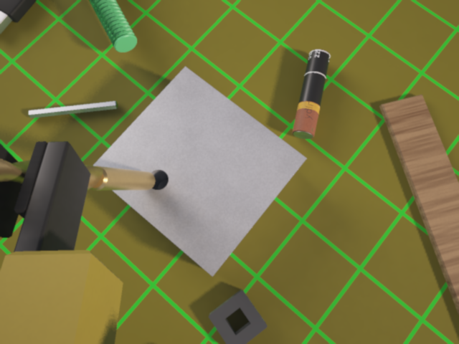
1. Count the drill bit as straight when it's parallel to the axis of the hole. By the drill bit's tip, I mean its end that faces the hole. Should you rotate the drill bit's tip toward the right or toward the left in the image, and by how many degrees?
Toward the left, 11.1°

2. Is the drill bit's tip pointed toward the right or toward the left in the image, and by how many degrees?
Toward the right, 11.1°

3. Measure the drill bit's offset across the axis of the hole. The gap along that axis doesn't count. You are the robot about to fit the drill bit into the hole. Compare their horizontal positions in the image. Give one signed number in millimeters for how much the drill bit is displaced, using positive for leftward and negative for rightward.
+4 mm

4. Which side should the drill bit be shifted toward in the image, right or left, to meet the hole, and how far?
Right, 4 mm

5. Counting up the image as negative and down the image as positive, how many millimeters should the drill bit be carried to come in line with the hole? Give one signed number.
-1 mm

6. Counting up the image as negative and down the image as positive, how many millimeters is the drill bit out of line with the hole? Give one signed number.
+1 mm

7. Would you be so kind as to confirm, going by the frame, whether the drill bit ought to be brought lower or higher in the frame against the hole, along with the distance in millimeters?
Higher, 1 mm

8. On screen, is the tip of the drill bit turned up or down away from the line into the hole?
up

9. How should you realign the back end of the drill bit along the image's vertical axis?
Tilt it up

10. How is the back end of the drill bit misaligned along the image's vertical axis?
Tilted down
